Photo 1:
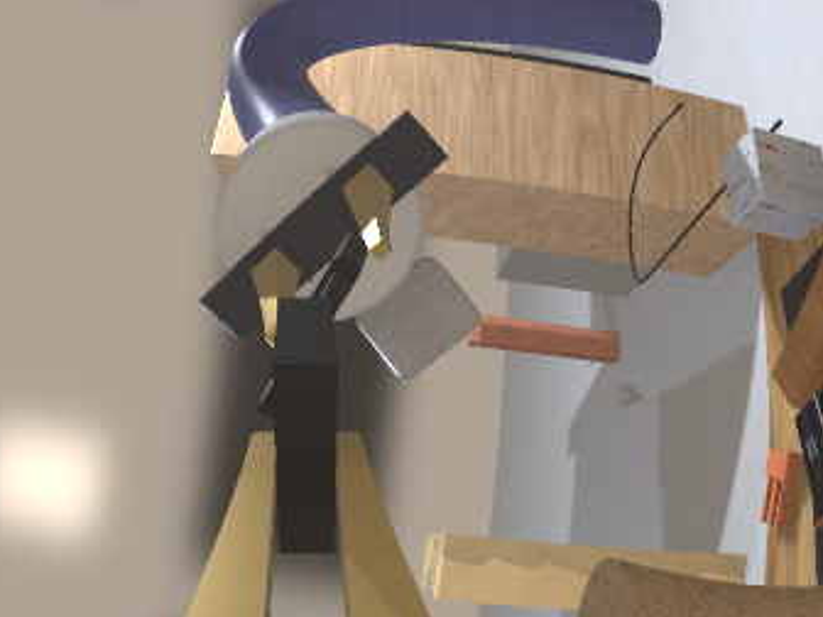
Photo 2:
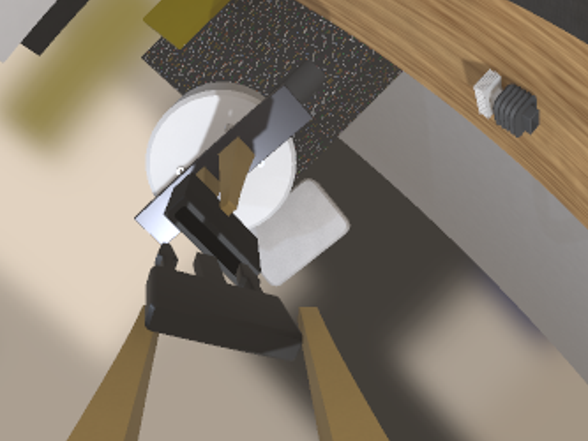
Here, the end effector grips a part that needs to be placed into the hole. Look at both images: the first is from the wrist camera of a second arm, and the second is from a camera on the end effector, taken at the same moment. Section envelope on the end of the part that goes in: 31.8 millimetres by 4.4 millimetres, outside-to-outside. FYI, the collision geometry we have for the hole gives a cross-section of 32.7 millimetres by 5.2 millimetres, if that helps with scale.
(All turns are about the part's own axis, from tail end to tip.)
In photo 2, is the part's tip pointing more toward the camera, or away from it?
Away
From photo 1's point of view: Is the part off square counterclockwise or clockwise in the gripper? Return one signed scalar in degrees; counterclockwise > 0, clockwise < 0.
17.8
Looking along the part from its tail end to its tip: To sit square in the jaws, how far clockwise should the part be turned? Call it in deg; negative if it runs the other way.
-17.8
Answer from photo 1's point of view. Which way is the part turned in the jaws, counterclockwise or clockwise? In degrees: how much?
17.8° counterclockwise
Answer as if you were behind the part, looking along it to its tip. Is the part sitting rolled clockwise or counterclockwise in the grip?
Clockwise
